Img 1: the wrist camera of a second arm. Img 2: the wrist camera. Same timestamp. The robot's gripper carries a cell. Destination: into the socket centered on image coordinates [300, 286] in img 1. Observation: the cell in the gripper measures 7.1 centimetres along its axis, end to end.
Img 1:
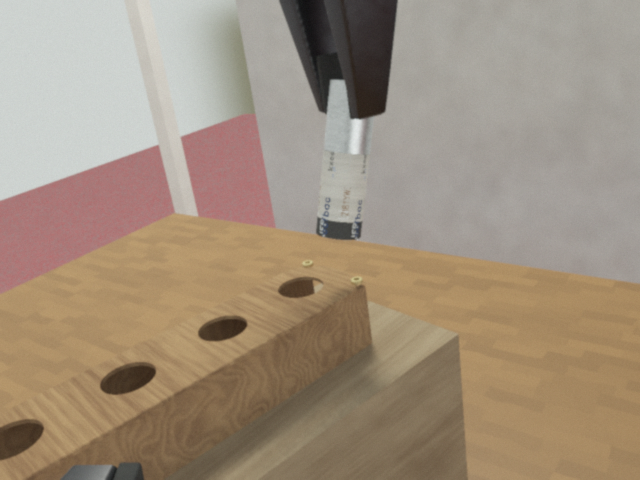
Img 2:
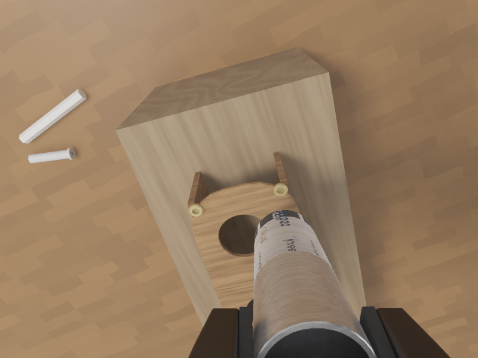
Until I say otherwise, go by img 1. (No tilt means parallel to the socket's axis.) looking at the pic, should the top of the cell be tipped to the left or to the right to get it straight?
left

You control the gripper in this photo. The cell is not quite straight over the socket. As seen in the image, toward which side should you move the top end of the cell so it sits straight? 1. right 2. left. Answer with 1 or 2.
2

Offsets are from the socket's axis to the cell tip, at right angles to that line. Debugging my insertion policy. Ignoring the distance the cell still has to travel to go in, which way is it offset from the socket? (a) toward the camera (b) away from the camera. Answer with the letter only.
a

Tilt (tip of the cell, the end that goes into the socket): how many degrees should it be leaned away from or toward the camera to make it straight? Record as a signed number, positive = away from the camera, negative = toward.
9°

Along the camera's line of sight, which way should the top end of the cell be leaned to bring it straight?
Toward the camera

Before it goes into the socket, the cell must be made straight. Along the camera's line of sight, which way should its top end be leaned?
Toward the camera

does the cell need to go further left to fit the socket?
yes

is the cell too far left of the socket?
no
